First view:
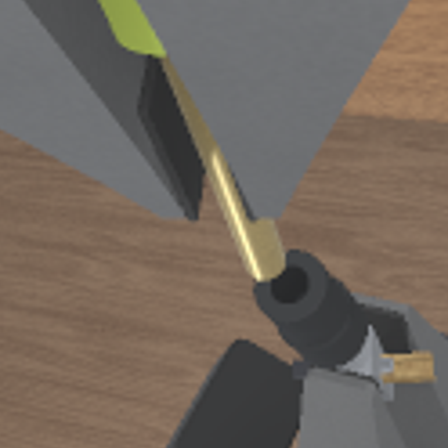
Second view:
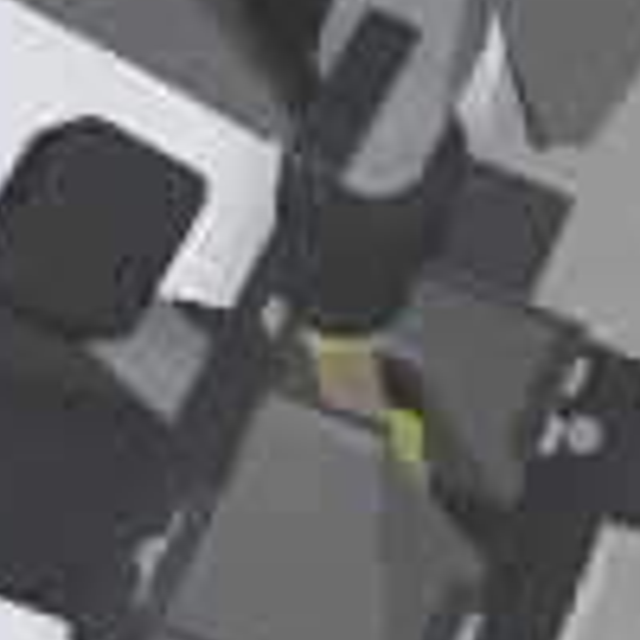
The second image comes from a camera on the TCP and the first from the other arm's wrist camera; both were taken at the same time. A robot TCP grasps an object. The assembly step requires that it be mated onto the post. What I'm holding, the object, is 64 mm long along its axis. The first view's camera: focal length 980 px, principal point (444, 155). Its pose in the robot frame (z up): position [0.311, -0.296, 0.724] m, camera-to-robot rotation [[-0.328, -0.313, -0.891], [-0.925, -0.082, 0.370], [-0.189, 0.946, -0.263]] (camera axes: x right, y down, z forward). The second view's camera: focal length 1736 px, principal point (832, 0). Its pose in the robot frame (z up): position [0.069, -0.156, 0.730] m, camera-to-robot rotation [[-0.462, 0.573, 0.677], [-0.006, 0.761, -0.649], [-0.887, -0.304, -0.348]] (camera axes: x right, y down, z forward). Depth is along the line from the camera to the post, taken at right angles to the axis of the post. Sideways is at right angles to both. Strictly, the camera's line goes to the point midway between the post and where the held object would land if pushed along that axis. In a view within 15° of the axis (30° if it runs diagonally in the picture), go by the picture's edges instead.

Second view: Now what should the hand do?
Swing the object's rear end 8 deg to the left and 6 deg toward the bottom of the picture, pivoting on its leading end. Shift the object 0.1 cm to the left and 0.1 cm toward the bottom of the picture. Then push it straight on.
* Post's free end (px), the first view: (265, 261)
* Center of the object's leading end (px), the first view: (289, 284)
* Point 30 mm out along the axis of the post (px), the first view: (295, 343)
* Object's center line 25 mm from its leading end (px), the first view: (334, 334)
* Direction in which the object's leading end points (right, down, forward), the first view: [-0.15, -0.44, -0.89]
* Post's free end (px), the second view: (333, 320)
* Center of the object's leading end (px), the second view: (346, 274)
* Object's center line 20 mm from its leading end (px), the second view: (372, 170)
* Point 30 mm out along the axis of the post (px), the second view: (303, 213)
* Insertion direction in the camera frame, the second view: [-0.19, 0.40, 0.90]
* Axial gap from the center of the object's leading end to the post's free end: 0.9 cm
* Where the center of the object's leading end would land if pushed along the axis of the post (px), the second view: (353, 304)
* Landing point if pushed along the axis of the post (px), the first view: (280, 255)

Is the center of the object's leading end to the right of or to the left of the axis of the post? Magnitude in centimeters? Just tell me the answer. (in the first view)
0.2 cm right

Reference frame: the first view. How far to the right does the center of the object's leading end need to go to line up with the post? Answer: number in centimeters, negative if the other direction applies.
-0.2

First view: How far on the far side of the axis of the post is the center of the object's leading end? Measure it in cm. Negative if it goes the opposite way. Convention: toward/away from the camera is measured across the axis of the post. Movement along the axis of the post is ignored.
0.0
